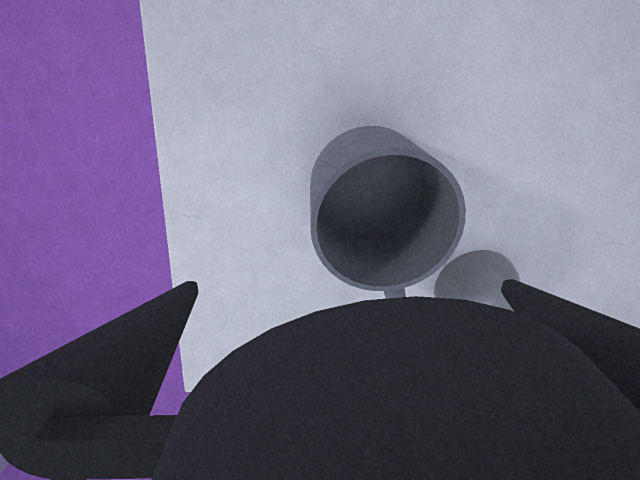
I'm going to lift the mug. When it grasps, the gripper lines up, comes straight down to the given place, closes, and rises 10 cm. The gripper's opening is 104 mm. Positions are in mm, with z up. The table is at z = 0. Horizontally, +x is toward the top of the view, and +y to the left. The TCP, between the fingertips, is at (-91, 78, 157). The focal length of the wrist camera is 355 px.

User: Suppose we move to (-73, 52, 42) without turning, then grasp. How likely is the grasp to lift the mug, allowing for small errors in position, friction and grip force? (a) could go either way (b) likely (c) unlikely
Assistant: a

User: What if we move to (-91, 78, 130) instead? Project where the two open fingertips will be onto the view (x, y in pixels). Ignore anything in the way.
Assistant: (216, 251) and (470, 250)

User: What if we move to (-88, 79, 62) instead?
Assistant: (241, 190) and (421, 191)

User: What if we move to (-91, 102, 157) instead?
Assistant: (126, 288) and (433, 286)

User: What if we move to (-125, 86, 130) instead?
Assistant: (208, 318) and (438, 316)

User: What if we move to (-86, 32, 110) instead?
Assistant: (328, 218) and (553, 218)

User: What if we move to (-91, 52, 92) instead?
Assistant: (287, 215) and (491, 215)

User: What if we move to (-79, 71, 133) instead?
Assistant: (229, 225) and (496, 225)

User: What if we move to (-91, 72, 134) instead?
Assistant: (230, 255) and (490, 255)
